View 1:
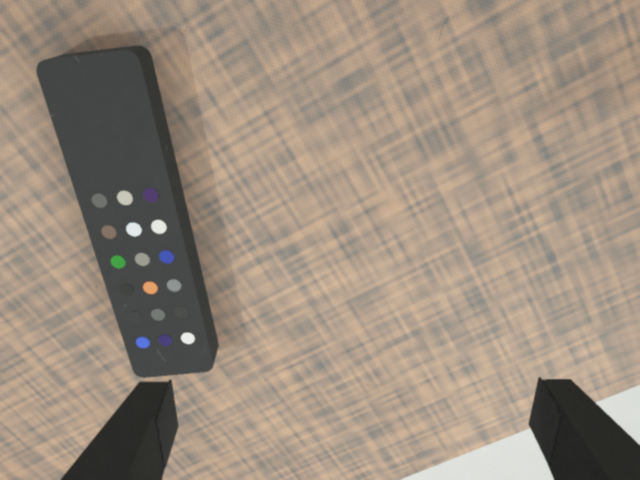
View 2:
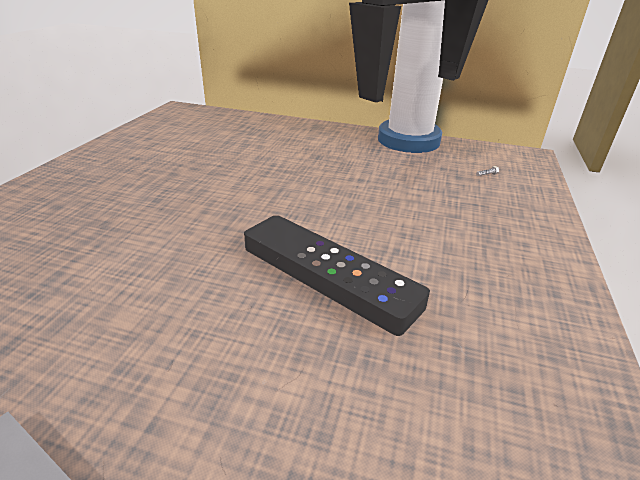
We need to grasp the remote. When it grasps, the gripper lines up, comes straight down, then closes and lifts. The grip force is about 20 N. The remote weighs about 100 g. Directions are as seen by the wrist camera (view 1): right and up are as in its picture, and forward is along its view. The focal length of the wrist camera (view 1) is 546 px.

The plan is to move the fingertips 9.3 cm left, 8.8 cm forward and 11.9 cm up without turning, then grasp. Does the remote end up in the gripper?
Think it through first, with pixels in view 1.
Open fingertips: [13, 66] and [238, 66]
Their height above the table: 0.7 cm
Way in: clear.
The fingers overlap it by 1.0 cm from their tips.
Width at the pads: 4.3 cm
Once gripped, the pads press on it head-on.
Weight: about 100 g
Center of mass: [141, 229], 7.8 cm horizontally from the middle of where it's gripped
The pads can hold that.
Answer: Yes.

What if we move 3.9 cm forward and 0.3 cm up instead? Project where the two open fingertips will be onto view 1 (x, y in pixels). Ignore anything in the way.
[205, 361] and [489, 360]

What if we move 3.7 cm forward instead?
[205, 370] and [490, 368]
